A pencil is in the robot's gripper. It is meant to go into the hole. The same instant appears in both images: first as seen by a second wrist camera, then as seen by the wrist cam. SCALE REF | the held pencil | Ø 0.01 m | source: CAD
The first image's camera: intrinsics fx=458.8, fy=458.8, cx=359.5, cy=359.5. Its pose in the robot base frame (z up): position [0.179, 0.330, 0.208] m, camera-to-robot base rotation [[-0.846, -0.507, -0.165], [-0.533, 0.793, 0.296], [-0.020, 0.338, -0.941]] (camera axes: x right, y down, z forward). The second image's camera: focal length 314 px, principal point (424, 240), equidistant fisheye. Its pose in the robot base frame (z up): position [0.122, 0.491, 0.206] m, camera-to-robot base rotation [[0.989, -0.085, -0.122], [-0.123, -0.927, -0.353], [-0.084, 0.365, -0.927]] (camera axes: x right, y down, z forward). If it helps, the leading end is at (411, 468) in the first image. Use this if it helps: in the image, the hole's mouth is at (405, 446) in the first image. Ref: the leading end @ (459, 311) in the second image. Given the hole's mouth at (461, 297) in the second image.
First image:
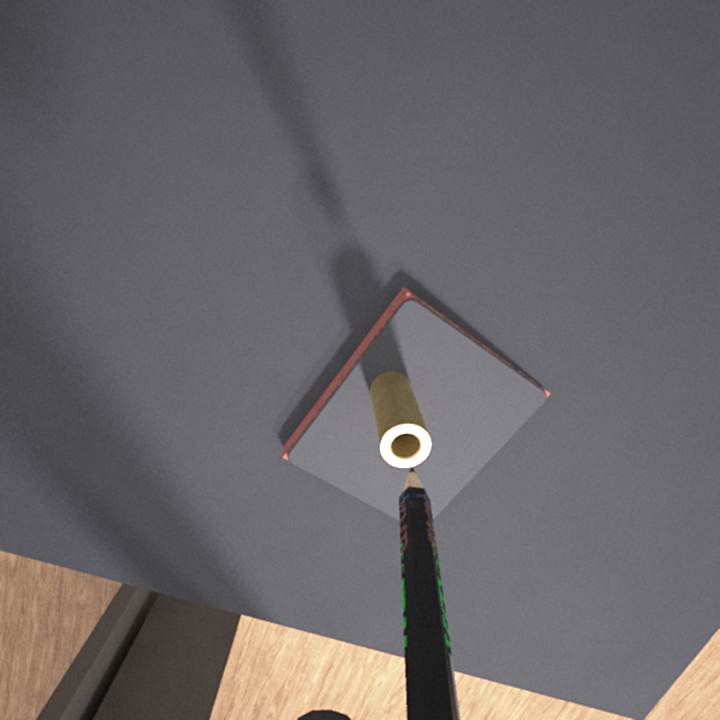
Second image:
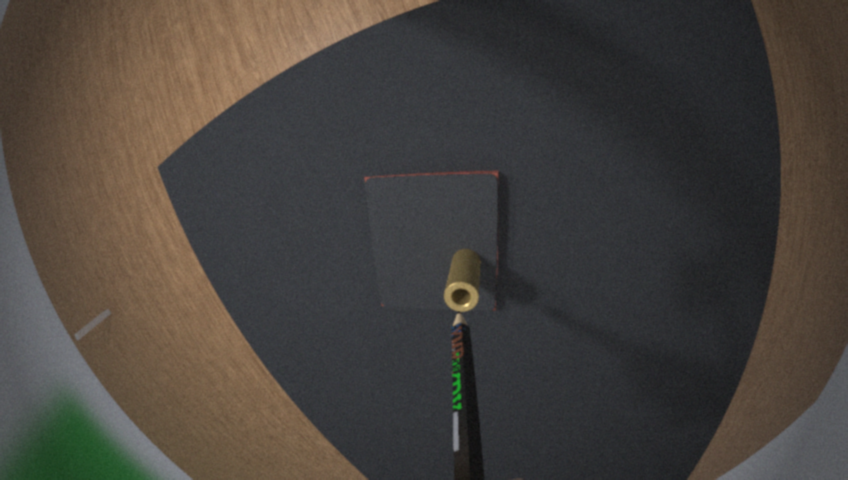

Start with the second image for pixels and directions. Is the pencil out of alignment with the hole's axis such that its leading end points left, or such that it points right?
Left
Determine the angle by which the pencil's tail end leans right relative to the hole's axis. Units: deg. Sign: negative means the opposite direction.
7
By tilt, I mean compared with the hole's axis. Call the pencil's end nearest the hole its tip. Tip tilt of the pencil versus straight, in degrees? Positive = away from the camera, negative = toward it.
+2°
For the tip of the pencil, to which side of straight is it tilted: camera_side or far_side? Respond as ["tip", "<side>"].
["tip", "far_side"]
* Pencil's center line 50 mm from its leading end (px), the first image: (421, 582)
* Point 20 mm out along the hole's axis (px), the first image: (414, 480)
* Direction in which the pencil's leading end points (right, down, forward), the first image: [0.06, -0.34, 0.94]
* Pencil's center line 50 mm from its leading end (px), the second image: (463, 379)
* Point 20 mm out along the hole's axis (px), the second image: (458, 318)
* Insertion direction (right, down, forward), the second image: [0.18, -0.37, 0.91]
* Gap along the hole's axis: 14 mm
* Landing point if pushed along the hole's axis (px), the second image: (461, 297)
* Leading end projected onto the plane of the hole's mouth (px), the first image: (405, 446)
